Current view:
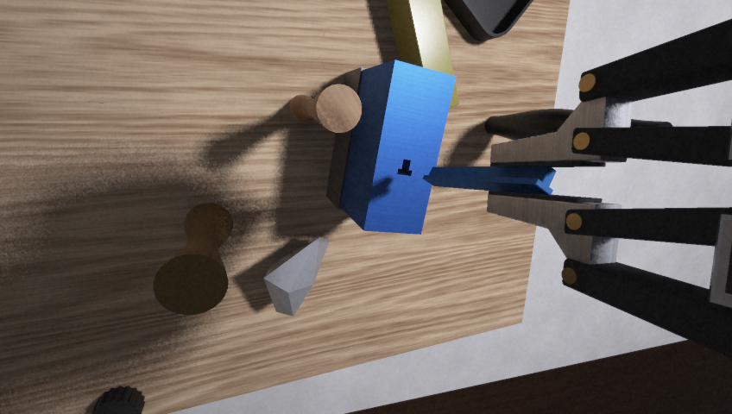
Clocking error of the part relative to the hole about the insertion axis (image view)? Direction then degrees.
CW 22.1 deg
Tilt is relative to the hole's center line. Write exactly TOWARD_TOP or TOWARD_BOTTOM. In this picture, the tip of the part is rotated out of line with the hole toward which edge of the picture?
TOWARD_BOTTOM
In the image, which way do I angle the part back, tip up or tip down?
Tip up
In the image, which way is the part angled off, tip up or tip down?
Tip down
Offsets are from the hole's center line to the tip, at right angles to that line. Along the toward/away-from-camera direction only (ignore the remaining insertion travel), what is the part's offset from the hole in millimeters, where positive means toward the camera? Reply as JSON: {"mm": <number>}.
{"mm": -2}
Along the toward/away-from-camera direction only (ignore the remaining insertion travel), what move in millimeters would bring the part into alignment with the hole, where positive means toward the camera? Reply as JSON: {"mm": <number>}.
{"mm": 2}
